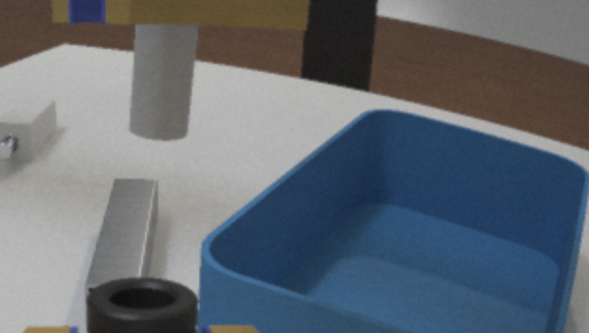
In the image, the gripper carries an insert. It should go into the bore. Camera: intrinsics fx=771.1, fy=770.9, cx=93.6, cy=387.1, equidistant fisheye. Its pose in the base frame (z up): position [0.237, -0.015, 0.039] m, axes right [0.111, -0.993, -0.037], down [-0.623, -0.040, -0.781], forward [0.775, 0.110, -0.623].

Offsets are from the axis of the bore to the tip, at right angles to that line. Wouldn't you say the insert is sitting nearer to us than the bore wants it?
No
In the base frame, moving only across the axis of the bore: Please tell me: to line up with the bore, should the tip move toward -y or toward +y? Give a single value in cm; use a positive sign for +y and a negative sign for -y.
0.14
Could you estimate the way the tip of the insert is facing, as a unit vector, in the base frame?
[-0.02, 0.08, -1.00]
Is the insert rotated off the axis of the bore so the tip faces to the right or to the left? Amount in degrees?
Left, 4°
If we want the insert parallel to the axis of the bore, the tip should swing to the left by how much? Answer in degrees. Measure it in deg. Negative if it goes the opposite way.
-4
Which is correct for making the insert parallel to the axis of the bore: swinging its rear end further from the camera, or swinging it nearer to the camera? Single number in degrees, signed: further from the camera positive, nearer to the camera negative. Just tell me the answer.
10
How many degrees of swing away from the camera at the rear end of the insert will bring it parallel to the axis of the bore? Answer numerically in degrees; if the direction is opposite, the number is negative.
10
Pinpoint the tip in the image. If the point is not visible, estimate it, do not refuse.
[158, 130]
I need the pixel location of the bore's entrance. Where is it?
[142, 295]
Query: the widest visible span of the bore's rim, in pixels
66 px
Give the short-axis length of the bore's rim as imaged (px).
24 px
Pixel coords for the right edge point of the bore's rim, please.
[175, 295]
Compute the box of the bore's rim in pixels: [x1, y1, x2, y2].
[109, 283, 175, 307]
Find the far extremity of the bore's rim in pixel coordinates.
[142, 283]
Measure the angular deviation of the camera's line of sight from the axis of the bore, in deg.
69°
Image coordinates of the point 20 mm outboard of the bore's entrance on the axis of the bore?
[143, 136]
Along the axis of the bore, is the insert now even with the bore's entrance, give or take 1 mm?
No
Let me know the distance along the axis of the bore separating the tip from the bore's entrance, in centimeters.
1.92 cm
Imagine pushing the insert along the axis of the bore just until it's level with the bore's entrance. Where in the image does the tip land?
[156, 271]
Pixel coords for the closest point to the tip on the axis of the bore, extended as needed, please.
[143, 142]
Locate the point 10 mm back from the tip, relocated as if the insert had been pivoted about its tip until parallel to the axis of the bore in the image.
[158, 53]
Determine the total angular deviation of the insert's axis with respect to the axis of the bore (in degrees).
10°
